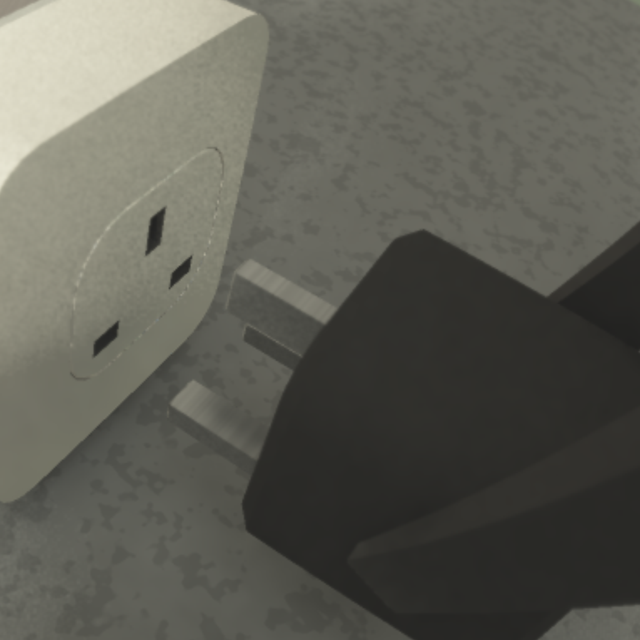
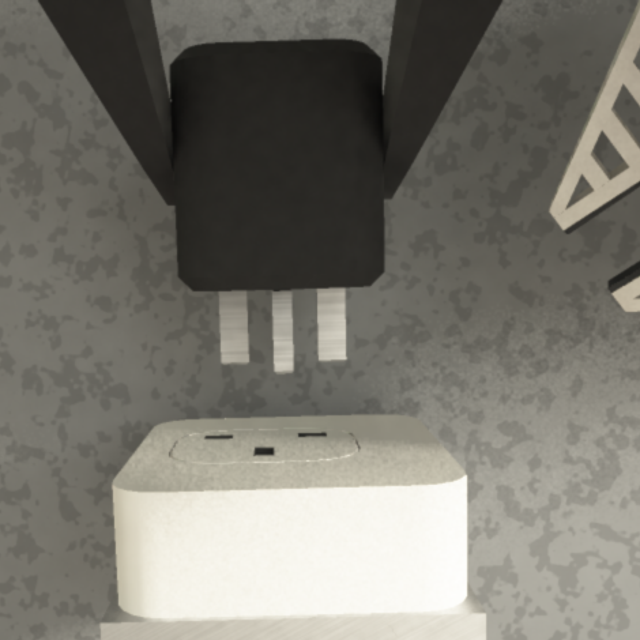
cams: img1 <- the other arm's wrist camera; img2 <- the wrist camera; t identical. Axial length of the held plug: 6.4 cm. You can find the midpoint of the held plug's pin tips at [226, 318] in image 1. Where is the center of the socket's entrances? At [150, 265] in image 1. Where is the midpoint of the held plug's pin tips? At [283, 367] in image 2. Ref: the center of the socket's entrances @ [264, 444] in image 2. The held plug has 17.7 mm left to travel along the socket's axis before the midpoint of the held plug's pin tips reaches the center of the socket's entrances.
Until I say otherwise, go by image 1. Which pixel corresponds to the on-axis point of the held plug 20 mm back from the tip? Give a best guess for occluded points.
[337, 384]
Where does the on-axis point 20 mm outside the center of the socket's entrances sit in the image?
[250, 323]
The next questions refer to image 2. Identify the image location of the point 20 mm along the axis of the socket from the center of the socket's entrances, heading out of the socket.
[262, 355]
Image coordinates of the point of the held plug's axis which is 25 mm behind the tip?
[280, 251]
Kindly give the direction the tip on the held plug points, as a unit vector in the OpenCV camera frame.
[0.03, 0.99, 0.12]
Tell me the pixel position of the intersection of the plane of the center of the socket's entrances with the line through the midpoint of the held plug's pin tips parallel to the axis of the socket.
[286, 447]
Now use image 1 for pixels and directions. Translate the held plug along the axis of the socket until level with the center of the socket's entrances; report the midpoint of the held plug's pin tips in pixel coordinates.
[135, 263]
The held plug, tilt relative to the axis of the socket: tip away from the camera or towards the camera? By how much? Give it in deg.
0°
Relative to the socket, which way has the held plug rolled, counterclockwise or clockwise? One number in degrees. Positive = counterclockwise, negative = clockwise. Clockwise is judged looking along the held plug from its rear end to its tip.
0
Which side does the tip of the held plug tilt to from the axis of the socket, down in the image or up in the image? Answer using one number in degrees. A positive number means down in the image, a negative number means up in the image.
0
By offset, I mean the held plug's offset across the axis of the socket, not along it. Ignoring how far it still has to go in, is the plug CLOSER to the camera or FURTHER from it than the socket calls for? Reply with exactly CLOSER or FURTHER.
CLOSER
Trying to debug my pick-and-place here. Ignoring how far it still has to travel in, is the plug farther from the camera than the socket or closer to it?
Closer
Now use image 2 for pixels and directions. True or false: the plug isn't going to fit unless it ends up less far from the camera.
False
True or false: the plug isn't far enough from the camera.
True
